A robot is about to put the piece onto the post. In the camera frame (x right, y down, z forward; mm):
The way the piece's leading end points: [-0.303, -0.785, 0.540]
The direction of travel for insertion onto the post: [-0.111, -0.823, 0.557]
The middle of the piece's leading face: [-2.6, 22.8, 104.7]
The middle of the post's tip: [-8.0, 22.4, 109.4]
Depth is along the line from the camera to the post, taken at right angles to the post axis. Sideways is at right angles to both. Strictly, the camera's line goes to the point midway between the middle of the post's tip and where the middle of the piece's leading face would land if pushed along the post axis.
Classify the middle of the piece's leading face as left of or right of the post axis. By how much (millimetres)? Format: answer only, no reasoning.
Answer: Right, 5.1 mm
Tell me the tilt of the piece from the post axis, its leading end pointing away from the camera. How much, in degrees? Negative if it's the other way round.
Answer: +1
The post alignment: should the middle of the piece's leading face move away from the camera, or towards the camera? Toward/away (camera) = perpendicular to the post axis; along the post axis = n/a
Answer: Away
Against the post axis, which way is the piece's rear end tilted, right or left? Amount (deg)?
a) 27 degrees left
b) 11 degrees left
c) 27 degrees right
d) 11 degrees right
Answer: d
